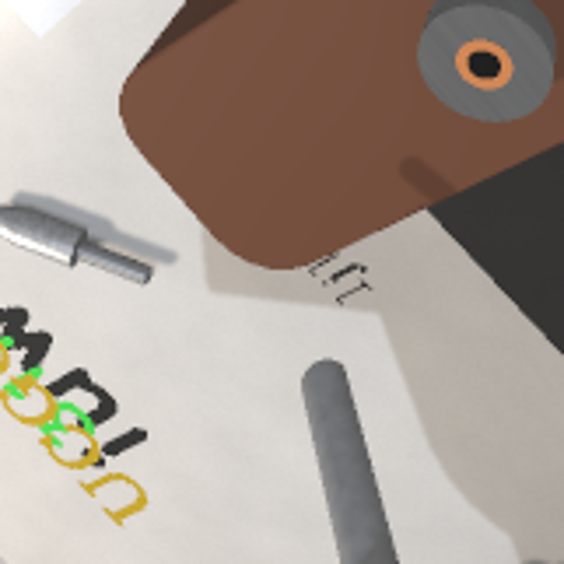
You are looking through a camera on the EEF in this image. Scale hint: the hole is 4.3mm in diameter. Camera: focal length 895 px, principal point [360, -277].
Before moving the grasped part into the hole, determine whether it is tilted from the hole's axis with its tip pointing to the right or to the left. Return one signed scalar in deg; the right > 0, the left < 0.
-30.3
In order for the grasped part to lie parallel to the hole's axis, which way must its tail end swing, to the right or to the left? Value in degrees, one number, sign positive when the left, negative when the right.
+30.3
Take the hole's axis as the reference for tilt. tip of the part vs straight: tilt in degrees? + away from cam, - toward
+7.5°
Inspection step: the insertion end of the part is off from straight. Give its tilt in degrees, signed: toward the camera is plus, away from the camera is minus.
-7.5°
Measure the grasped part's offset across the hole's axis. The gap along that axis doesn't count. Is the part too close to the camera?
No.
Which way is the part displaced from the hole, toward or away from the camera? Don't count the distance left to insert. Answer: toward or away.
away
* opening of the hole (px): [484, 64]
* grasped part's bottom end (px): [321, 372]
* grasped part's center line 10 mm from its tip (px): [352, 495]
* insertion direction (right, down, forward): [0.26, -0.29, 0.92]
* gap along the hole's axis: 41.0 mm
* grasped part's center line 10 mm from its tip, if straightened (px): [282, 497]
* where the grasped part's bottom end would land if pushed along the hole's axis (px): [417, 68]
